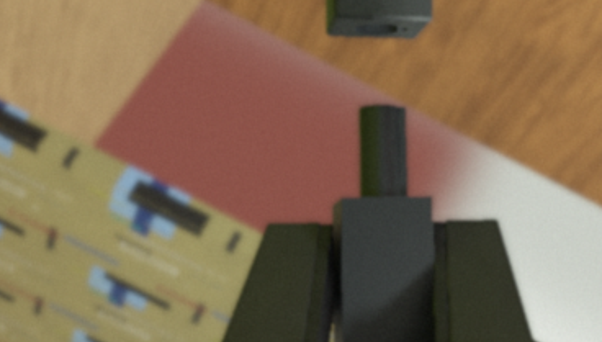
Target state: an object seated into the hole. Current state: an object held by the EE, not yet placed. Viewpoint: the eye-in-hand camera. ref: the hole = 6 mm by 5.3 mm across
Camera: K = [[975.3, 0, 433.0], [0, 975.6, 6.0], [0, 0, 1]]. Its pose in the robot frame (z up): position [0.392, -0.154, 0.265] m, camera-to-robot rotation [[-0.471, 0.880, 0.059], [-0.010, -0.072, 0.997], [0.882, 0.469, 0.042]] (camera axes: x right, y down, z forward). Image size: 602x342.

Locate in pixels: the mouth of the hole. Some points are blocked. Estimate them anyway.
(377,29)

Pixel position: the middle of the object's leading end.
(378,107)

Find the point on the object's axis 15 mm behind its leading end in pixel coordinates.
(381,243)

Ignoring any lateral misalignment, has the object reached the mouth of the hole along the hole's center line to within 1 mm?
No

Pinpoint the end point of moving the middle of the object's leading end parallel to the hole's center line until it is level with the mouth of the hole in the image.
(378,33)

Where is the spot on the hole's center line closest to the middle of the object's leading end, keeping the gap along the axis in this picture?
(378,104)

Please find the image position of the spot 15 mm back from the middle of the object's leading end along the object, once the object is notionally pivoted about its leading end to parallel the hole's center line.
(379,243)

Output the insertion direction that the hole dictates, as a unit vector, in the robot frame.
[-0.82, 0.33, -0.46]

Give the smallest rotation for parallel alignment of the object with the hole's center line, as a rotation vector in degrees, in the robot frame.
[0, 1, 1]

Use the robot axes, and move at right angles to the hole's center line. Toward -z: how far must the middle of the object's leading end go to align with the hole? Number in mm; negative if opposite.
0.3

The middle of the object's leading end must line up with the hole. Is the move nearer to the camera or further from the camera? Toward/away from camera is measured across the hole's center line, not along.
Nearer

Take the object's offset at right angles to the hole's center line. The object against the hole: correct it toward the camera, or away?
toward the camera

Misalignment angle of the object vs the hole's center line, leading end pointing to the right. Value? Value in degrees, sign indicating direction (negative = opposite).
-1

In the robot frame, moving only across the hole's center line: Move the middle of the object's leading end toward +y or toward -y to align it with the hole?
-y

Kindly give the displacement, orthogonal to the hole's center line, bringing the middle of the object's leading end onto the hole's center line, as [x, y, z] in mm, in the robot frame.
[-0.6, -1.9, -0.3]

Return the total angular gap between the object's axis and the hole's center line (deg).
1
